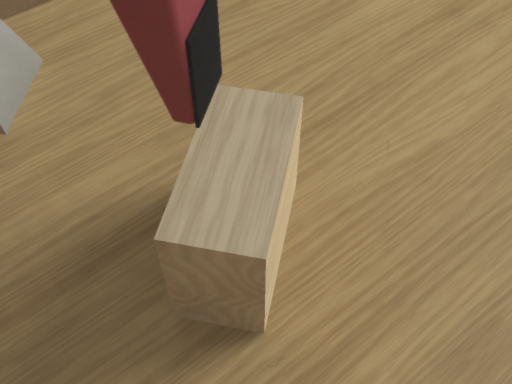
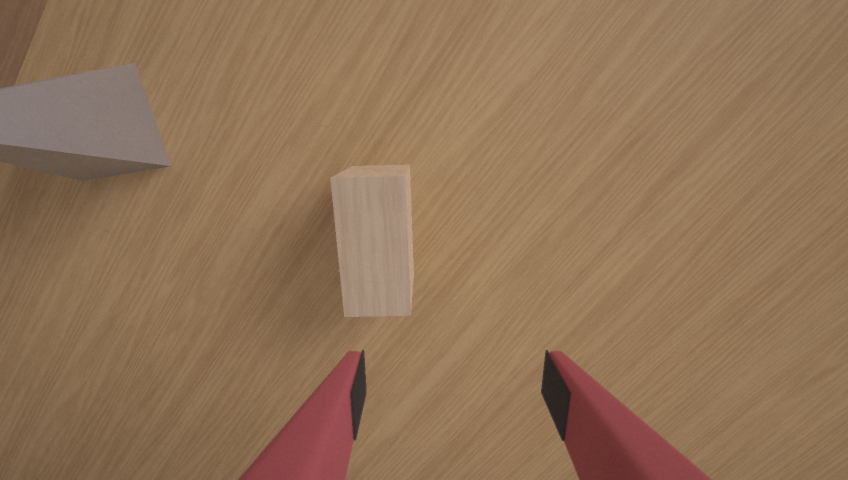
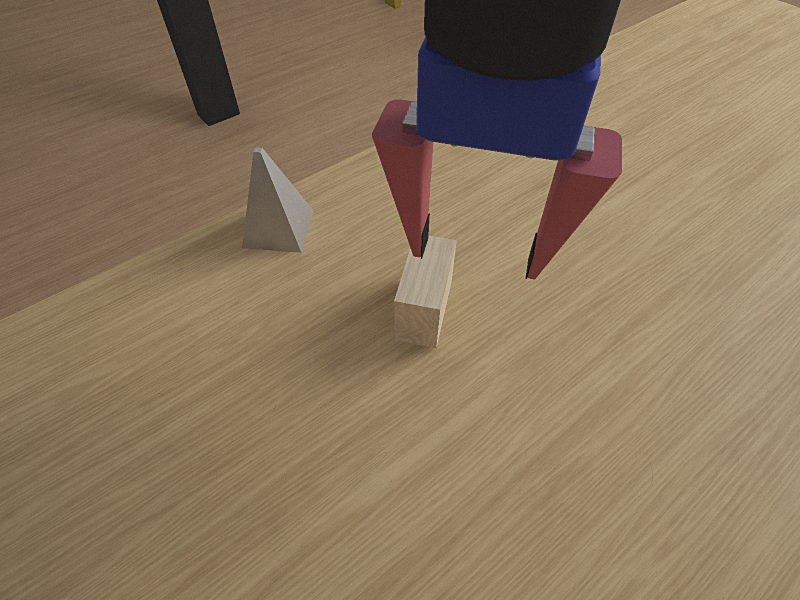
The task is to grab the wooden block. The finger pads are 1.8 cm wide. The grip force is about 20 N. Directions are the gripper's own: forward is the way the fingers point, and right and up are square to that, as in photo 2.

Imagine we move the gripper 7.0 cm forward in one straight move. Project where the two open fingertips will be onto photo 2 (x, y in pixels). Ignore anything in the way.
(385, 288) and (503, 288)

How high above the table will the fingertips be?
3.2 cm

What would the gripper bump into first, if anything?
The wooden block

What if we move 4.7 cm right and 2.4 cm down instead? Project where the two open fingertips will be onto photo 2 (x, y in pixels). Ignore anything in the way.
(493, 425) and (661, 426)

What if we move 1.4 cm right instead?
(405, 371) and (582, 371)

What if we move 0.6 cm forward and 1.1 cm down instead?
(369, 386) and (535, 386)

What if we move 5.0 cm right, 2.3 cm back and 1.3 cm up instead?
(526, 382) and (748, 382)

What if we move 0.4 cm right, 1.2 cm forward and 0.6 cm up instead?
(380, 337) and (545, 337)

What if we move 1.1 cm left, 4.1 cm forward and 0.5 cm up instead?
(355, 306) and (493, 306)

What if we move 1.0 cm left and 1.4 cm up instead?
(335, 336) and (518, 336)
